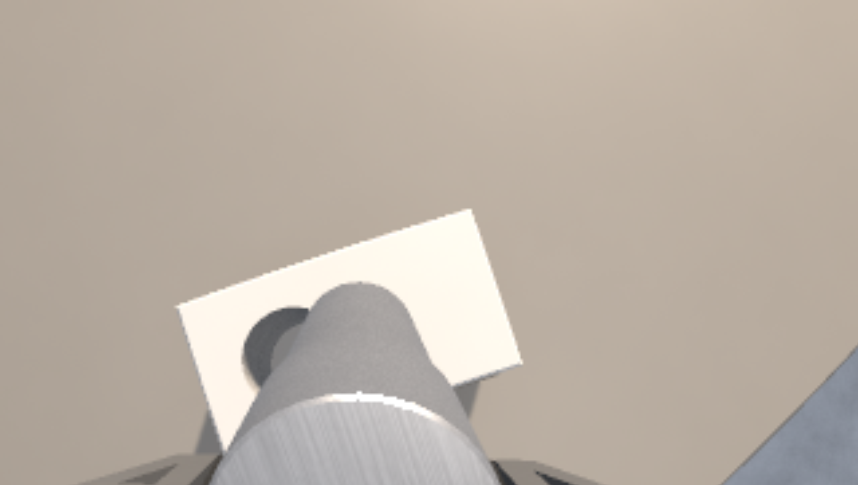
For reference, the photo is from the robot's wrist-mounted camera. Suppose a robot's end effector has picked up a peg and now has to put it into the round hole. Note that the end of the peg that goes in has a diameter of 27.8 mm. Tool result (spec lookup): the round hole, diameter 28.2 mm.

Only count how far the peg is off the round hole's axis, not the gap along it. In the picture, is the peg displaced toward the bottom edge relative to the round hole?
No
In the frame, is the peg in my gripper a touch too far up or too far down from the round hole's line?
up
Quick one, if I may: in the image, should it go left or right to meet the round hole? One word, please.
left
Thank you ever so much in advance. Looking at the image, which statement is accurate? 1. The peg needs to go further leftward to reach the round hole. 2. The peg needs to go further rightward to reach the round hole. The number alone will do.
1
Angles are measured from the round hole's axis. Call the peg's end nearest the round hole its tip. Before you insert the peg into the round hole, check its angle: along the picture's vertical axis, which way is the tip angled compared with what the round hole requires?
Up
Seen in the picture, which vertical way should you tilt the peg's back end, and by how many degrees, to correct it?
Up, 12°
